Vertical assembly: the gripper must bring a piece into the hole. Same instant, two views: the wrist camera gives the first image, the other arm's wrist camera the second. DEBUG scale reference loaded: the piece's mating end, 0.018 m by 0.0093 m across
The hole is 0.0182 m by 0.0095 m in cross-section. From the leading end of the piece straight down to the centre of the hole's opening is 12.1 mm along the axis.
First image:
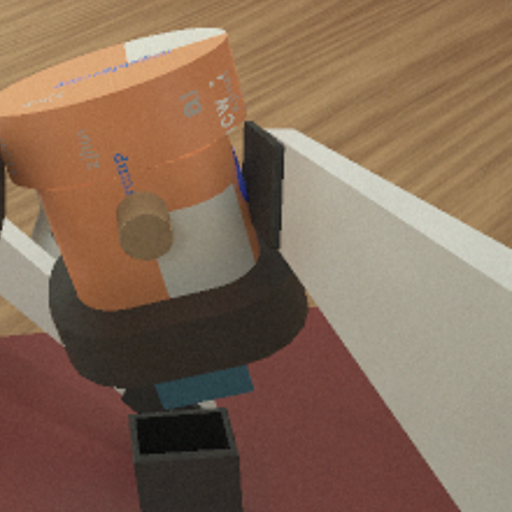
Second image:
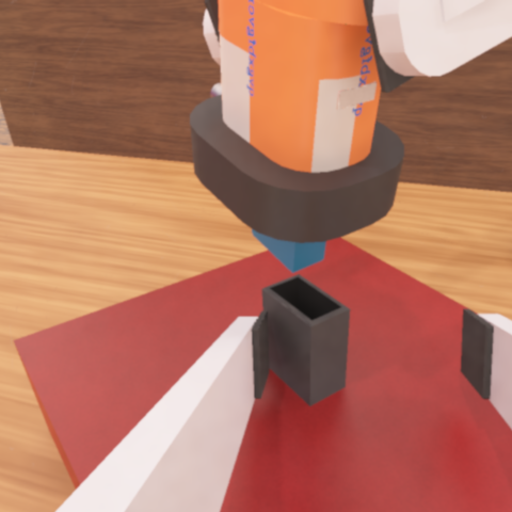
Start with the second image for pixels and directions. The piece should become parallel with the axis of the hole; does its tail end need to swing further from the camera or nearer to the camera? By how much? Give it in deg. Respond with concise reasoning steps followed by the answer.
If it were straight, the piece would be seen about 62° from end-on
It's seen about 52° from end-on
Its tail end leans 62 - 52 = 10° nearer to the camera, so its tip points further from the camera
=> Further, 10 degrees
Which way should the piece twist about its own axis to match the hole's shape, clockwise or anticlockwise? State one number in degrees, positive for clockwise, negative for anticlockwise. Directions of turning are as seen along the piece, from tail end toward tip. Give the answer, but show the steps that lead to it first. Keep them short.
Across its tip, its midline runs from [272, 253] to [301, 242]
Matched to the hole, that would run from [272, 254] to [301, 242]
So it's rolled about 0°
=> 0
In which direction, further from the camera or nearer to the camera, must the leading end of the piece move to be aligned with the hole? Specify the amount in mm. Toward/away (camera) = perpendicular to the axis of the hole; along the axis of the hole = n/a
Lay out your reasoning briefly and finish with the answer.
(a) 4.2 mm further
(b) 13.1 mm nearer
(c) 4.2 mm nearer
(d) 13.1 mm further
The second image: tip at [286, 248], hole at [304, 297]
The first image: tip at [205, 384], hole at [181, 432]
Let g be the gap along the axis, d the offset away from the second image's camera, and s the offset to the right in the second image
s ≈ -4.4 mm
In the second image it looks 12.3 mm out along the axis: 0.83 g + 0.55 d + 0.01 s = 12.3
In the first image it looks 8.9 mm out along the axis: 0.65 g - 0.42 d - 0.64 s = 8.9
Solving: g = 12.1 mm, d = 4.2 mm
=> c
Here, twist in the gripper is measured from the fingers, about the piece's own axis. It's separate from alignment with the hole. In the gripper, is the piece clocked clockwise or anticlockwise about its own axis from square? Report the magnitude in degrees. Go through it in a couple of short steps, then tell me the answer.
Across its tip, its midline runs from [272, 253] to [301, 242]
Square in the fingers, that would run from [272, 254] to [300, 242]
So it's rolled about 1° clockwise
=> Clockwise, 1 degree
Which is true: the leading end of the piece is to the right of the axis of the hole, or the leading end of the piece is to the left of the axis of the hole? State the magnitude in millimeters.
Left, 4.4 mm
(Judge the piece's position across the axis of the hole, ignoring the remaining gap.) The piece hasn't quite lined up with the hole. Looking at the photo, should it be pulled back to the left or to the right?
It should be pulled back to the right.
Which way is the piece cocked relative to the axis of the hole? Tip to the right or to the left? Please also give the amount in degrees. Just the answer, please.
Left, 4 degrees
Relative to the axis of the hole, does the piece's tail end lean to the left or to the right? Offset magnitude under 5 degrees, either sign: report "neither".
neither
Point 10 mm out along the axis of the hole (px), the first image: [177, 398]
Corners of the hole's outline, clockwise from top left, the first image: [135, 418], [221, 411], [230, 448], [139, 455]
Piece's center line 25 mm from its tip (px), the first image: [172, 287]
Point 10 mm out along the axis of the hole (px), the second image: [304, 263]
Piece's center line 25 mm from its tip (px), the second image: [292, 156]
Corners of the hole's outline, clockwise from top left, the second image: [269, 288], [298, 276], [342, 307], [311, 320]
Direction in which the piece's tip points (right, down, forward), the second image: [-0.04, 0.71, 0.70]
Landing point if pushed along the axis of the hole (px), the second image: [287, 288]
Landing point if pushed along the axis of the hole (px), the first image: [209, 426]
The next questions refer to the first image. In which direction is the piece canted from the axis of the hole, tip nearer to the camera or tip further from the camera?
Nearer
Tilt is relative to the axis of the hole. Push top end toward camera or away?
toward
